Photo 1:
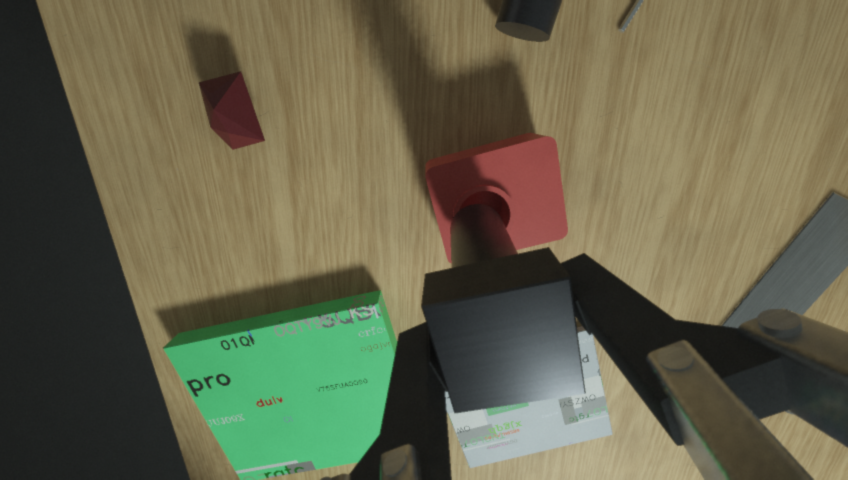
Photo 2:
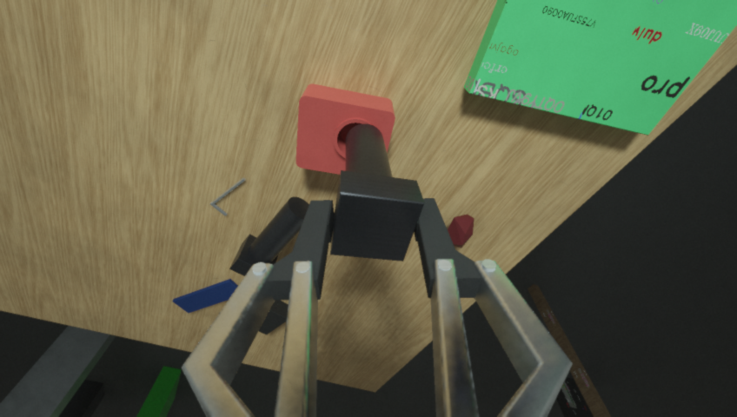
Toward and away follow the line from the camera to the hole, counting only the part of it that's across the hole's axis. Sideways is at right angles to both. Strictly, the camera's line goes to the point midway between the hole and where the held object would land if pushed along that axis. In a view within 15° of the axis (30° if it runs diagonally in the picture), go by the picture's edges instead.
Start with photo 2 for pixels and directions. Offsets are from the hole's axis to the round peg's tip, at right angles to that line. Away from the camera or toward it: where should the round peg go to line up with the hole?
Away from it
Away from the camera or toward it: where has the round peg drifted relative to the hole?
Toward it
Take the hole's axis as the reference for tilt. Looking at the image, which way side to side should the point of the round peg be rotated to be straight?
Right
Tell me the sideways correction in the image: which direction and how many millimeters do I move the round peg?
Left, 5.8 mm
